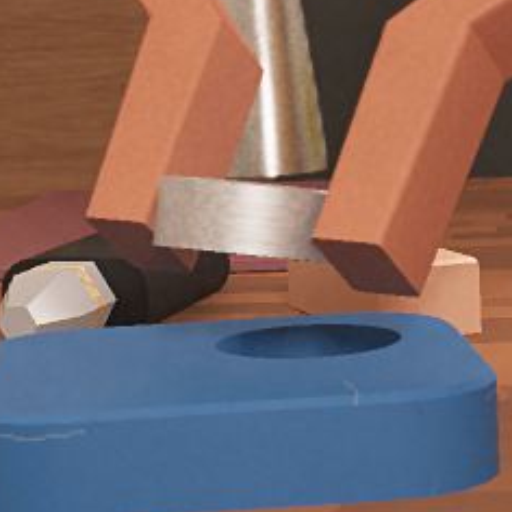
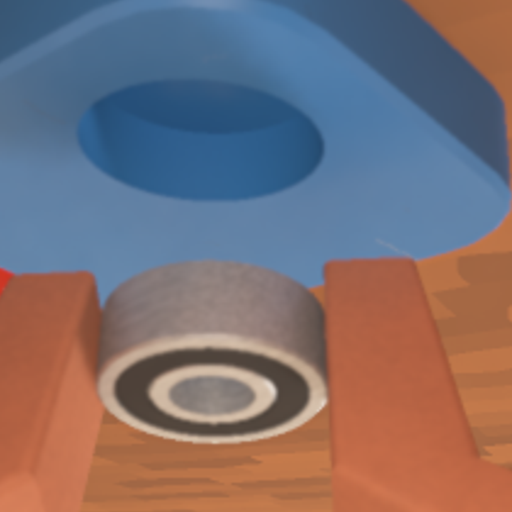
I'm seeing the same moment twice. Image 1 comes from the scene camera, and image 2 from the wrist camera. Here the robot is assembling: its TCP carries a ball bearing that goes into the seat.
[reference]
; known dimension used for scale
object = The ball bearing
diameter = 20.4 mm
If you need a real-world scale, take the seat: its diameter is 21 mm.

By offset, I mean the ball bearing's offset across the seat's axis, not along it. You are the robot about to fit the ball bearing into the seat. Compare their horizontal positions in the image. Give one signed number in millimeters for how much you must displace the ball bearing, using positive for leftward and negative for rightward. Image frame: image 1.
-6 mm
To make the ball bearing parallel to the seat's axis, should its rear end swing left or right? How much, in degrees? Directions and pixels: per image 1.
Left, 9°
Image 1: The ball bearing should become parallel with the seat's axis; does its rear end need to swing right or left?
Left
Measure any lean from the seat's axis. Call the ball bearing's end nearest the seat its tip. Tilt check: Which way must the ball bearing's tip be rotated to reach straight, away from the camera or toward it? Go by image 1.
The tip must be rotated 8° away from the camera.
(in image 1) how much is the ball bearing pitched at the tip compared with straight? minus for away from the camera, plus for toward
+8°
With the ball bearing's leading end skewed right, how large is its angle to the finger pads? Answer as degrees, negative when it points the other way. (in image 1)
0
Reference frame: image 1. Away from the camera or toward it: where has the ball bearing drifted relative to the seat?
Toward it
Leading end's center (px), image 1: [248, 254]
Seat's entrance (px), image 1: [308, 340]
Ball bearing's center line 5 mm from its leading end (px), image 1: [253, 208]
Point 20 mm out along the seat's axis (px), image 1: [299, 163]
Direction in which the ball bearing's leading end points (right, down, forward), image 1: [-0.10, 0.99, 0.01]
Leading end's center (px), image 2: [213, 323]
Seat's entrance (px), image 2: [200, 146]
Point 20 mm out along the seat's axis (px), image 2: [183, 374]
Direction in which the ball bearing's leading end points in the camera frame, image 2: [-0.03, -0.82, 0.57]
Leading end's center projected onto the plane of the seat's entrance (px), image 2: [220, 209]
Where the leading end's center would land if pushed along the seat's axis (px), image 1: [254, 360]
